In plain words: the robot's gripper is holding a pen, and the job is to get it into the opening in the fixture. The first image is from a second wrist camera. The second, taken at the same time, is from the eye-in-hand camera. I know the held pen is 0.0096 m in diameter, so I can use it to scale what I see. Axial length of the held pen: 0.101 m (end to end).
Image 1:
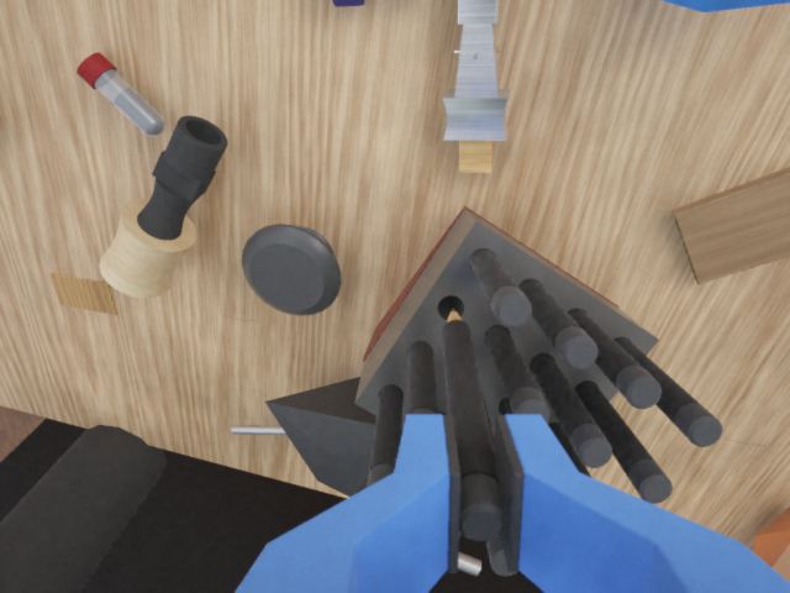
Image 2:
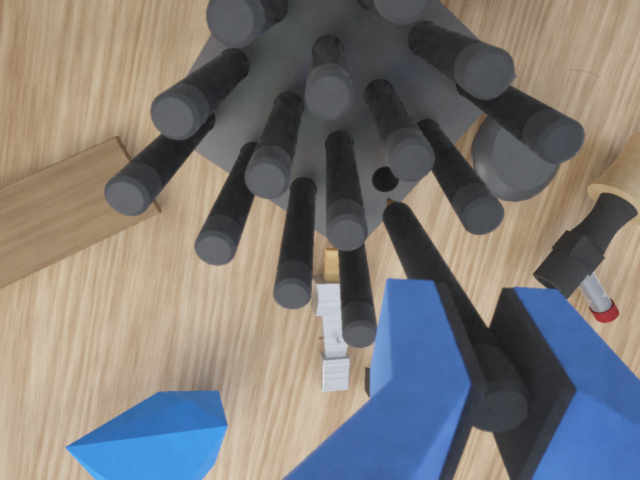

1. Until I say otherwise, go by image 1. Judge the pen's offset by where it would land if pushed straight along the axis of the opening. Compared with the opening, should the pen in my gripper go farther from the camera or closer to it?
It should go farther from the camera.
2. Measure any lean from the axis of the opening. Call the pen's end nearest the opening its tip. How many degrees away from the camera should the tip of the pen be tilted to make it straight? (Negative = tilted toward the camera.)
7°
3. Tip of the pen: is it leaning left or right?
Right.
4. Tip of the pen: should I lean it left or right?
Left.
